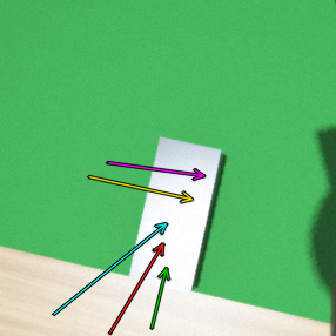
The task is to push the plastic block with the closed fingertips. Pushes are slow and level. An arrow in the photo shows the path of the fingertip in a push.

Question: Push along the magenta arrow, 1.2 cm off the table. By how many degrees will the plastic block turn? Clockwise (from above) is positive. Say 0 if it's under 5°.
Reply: 47
